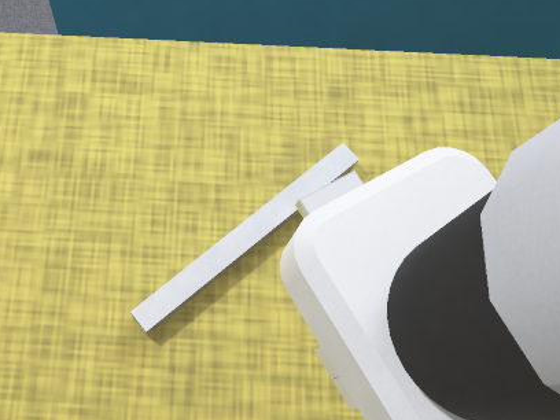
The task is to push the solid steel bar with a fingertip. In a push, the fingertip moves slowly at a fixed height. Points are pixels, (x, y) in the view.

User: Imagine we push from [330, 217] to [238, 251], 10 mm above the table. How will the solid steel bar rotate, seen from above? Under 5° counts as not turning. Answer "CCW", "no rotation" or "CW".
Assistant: no rotation
